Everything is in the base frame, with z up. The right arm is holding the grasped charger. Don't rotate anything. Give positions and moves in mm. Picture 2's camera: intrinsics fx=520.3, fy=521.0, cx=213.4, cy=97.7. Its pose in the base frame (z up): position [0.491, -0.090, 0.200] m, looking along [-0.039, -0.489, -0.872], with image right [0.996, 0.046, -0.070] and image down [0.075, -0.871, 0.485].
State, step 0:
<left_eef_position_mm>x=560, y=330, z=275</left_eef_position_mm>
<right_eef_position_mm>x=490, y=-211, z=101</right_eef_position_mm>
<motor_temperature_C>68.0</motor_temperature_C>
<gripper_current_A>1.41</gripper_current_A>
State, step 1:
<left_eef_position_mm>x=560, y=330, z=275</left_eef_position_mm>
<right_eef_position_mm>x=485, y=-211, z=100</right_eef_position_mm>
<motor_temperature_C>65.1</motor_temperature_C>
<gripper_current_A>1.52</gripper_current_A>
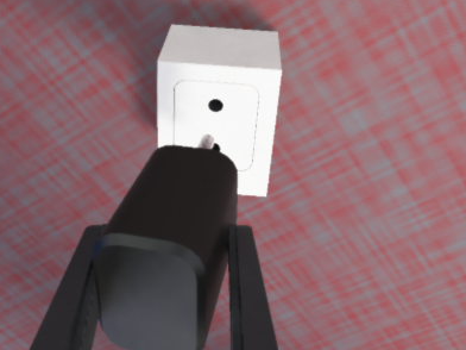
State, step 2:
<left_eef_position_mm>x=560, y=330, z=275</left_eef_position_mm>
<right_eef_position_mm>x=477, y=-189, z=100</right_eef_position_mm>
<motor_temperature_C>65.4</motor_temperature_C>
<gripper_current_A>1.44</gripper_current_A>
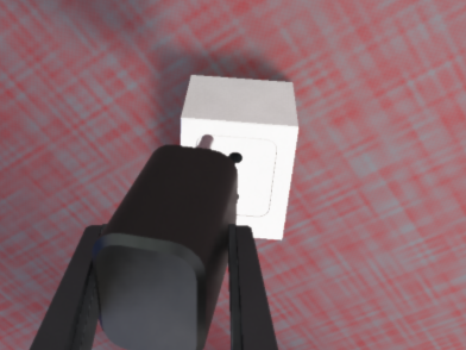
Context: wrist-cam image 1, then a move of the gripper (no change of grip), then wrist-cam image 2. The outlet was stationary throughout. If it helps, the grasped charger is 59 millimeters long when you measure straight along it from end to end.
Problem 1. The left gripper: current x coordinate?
560 mm
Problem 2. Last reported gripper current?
1.44 A
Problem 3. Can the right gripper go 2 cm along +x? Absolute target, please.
x=497, y=-189, z=100
